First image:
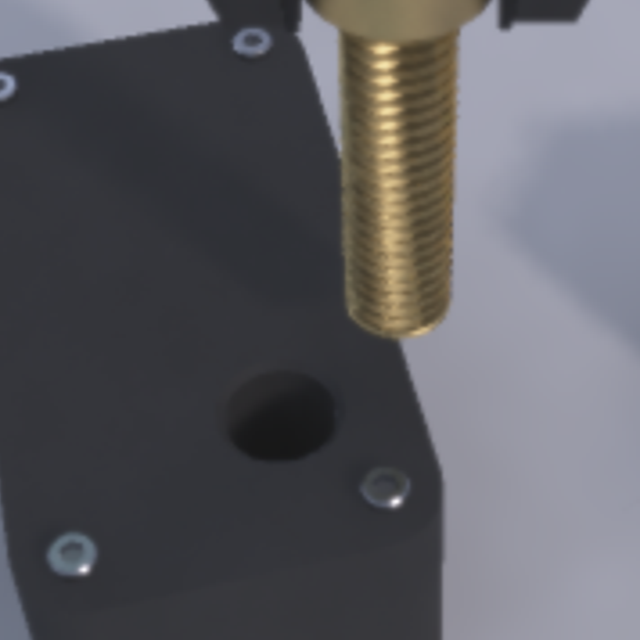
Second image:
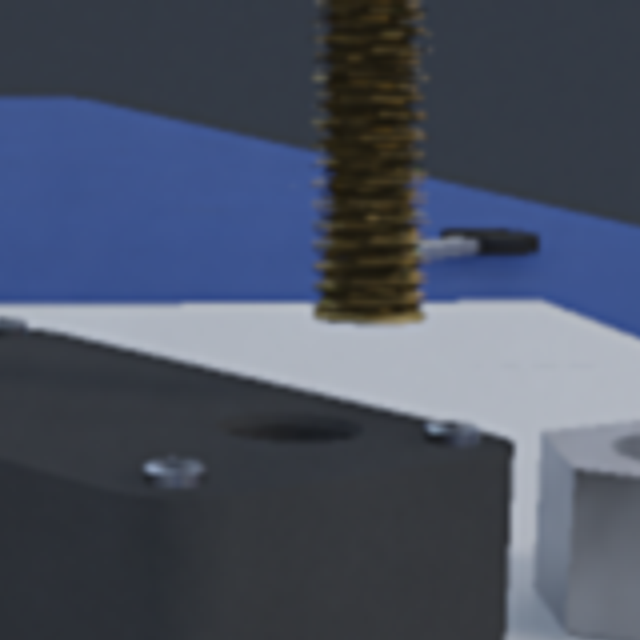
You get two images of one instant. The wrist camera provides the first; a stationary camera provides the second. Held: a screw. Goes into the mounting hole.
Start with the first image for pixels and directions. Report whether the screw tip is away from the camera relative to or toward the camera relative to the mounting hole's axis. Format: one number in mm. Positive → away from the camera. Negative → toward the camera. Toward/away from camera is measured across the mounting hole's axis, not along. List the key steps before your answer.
The first image: lower end at (398, 302), mounting hole at (280, 410)
The second image: lower end at (369, 320), mounting hole at (290, 427)
Let g be the gap along the axis, d the offset away from the first image's camera, and s the offset to the right in the first image
s ≈ 11.4 mm
In the first image it looks 8.8 mm out along the axis: 0.59 g + 0.8 d - 0.04 s = 8.8
In the second image it looks 8.9 mm out along the axis: 0.98 g + 0.16 d + 0.1 s = 8.9
Solving: g = 6.9 mm, d = 6.5 mm
So: 6.5
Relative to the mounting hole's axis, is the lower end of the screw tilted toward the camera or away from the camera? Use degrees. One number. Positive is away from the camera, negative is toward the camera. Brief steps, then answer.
Lower end at (398, 302)
30 mm back along its center line: (398, 50)
If it were straight, that would be at (395, 64)
The difference has a component of 14.7 px away from the camera
At about 8.52 px/mm, that's 14.7 / 8.52 = 1.7 mm
Its upper end leans asin(1.7 / 30) = 3° that way, so its lower end points toward the camera
So: -3
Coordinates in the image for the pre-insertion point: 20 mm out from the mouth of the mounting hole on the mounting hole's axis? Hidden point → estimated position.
(267, 269)
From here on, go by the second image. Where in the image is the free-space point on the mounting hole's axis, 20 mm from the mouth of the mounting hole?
(292, 166)
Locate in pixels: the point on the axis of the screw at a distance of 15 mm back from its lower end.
(369, 130)
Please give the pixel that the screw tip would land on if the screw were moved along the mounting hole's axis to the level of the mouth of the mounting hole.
(367, 404)
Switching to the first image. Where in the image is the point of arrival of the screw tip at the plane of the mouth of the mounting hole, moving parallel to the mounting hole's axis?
(399, 348)
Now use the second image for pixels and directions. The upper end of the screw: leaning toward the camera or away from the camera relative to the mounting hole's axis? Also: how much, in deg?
Away, 3°
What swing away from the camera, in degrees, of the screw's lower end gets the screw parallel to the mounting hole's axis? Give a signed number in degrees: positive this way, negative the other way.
3
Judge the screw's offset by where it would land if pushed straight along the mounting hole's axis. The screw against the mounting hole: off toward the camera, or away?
away
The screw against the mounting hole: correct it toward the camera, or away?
toward the camera
